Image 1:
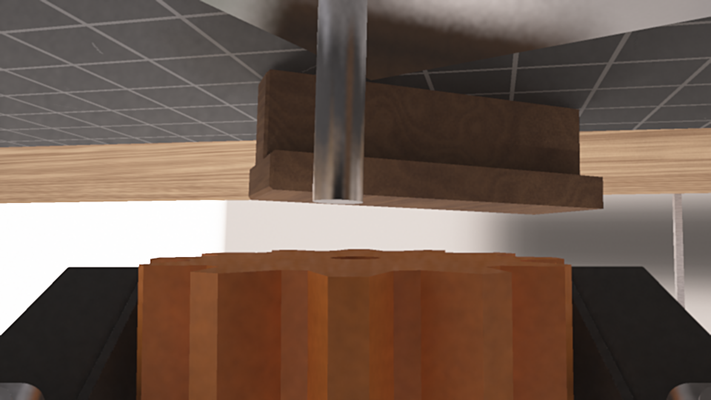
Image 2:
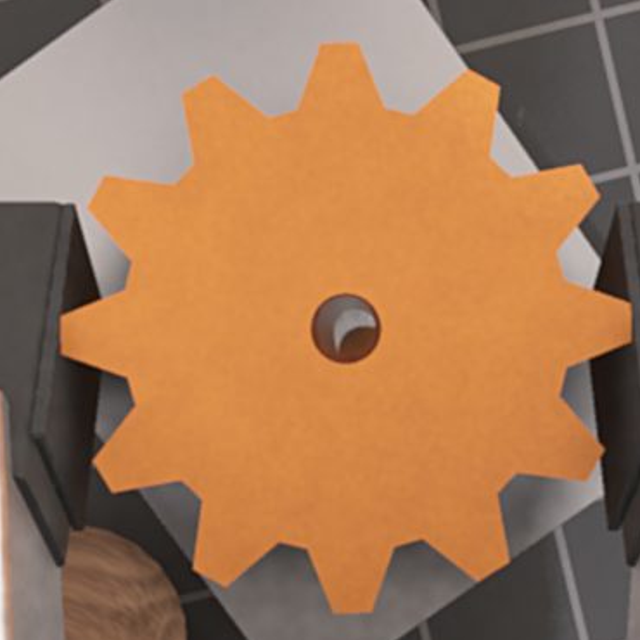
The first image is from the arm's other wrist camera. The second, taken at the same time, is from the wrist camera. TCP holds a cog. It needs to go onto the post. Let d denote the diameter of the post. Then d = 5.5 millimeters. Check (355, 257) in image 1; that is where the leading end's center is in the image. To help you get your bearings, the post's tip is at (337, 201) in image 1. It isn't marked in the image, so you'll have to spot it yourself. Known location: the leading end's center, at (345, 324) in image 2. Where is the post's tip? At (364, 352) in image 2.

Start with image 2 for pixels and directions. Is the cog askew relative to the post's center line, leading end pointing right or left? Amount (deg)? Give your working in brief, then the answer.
Leading end at (345, 324)
20 mm back along its center line: (345, 328)
If it were straight, that would be at (351, 339)
The difference has a component of 5.4 px left
At about 12.1 px/mm, that's 5.4 / 12.1 = 0.4 mm
Its tail end leans asin(0.4 / 20) = 1° that way, so its leading end points right
Answer: right, 1°
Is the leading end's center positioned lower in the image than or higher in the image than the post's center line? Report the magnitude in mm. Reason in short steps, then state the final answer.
Leading end at (345, 324), post at (364, 352)
Gap along the axis ≈ 6.0 mm
Pushed straight on, it lands at (344, 320)
Its miss has a component of 31.4 px up in the image
Scale that way ≈ 9.74 px/mm
Offset = 31.4 / 9.74 = 3.2 mm
Answer: higher, 3.2 mm
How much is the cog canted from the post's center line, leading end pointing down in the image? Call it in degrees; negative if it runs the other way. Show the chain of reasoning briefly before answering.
Leading end at (345, 324)
20 mm back along its center line: (345, 328)
If it were straight, that would be at (351, 339)
The difference has a component of 11.6 px up in the image
At about 12.08 px/mm, that's 11.6 / 12.08 = 1.0 mm
Its tail end leans asin(1.0 / 20) = 3° that way, so its leading end points down in the image
Answer: 3
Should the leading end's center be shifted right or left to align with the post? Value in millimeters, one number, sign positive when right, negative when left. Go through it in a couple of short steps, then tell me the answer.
Leading end at (345, 324), post at (364, 352)
Gap along the axis ≈ 6.0 mm
Pushed straight on, it lands at (344, 320)
Its miss has a component of 20.1 px left
Scale that way ≈ 9.76 px/mm
Offset = 20.1 / 9.76 = 2.1 mm
Answer: 2.1
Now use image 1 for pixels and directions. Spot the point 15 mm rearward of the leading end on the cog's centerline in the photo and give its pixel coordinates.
(355, 391)
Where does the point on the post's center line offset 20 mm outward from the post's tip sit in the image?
(333, 390)
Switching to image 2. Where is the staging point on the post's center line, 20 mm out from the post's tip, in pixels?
(373, 371)
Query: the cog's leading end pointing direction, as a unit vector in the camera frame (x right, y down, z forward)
[0.00, -0.02, 1.00]
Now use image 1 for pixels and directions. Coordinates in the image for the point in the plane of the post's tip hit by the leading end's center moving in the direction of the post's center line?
(356, 204)
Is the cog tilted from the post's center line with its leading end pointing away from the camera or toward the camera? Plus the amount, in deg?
toward, 3°
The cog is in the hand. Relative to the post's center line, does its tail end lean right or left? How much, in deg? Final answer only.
right, 1°
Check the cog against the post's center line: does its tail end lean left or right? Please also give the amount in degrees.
right, 1°
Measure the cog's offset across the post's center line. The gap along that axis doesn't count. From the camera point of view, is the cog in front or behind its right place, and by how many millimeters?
Behind, 3.2 mm
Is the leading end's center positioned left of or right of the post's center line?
right
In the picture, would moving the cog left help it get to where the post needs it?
Yes
